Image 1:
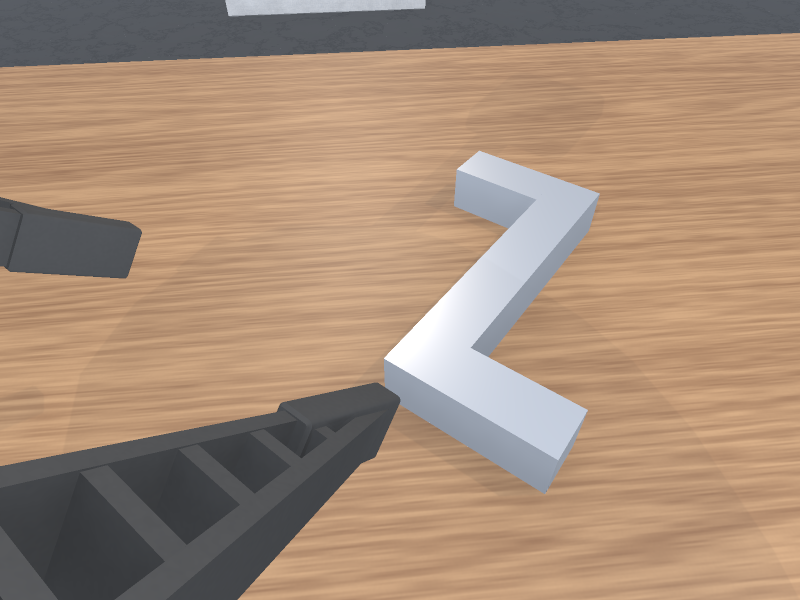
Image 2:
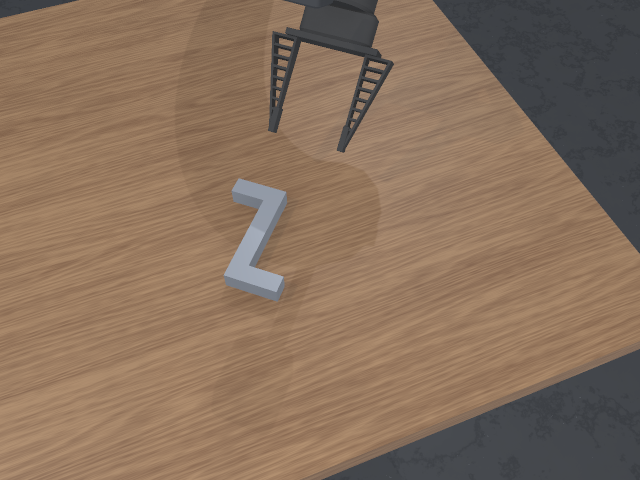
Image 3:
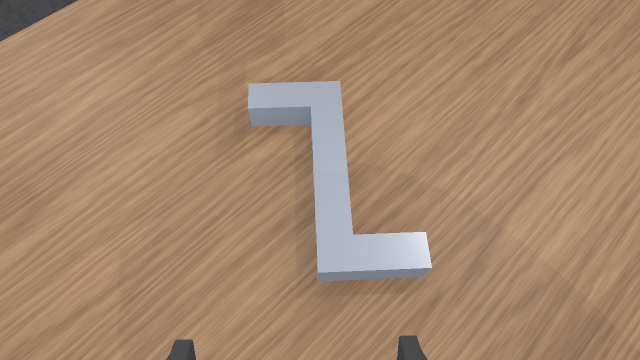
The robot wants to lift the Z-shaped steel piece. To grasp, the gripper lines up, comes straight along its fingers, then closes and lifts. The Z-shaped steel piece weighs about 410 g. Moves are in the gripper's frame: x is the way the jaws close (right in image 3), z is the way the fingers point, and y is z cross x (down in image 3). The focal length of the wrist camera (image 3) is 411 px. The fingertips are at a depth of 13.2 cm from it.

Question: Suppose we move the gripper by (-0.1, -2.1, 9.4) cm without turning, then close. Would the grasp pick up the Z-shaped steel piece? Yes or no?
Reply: Yes

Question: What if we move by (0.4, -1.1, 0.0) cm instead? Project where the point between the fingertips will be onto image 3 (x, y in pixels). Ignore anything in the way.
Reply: (308, 324)

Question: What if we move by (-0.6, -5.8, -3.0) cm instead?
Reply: (256, 248)
